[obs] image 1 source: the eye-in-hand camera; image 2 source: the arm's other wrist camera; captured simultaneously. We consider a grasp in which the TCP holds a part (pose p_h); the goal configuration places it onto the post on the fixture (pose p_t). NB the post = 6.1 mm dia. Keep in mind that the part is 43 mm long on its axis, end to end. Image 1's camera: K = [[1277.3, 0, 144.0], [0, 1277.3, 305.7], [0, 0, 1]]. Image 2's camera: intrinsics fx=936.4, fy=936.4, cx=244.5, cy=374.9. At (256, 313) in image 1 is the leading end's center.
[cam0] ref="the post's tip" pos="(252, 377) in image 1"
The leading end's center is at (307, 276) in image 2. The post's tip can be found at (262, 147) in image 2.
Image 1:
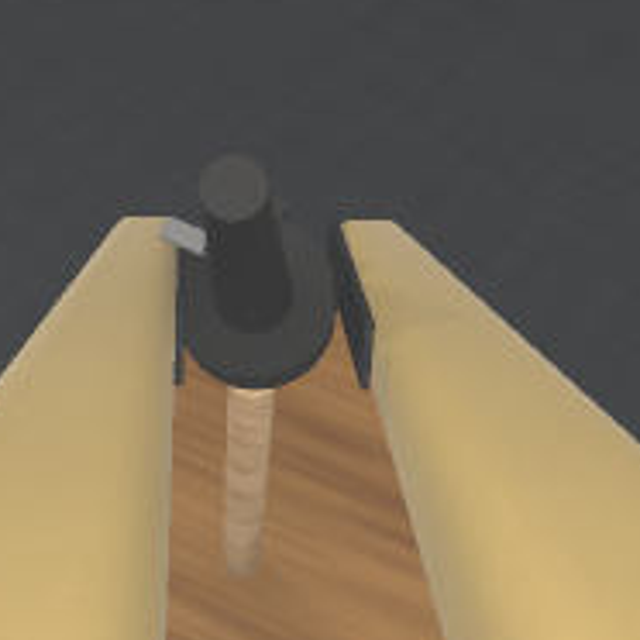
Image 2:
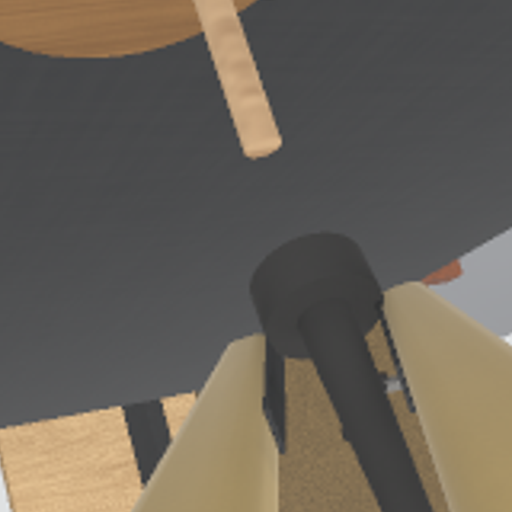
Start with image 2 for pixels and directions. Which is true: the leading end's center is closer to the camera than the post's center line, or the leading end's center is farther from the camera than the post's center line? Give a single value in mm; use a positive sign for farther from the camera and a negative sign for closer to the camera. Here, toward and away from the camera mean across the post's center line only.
-7.2
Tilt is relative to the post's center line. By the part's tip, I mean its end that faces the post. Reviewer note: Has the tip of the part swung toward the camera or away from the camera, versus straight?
The tip has swung 22° away from the camera.
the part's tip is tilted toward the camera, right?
no
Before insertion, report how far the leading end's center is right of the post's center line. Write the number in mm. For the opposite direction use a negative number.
0.0
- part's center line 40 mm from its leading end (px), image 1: (235, 200)
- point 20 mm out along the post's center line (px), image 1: (257, 287)
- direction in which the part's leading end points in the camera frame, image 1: [0.13, 0.23, 0.97]
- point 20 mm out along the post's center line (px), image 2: (301, 260)
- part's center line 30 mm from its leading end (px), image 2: (379, 444)
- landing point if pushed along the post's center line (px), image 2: (255, 126)
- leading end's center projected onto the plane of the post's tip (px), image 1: (249, 425)
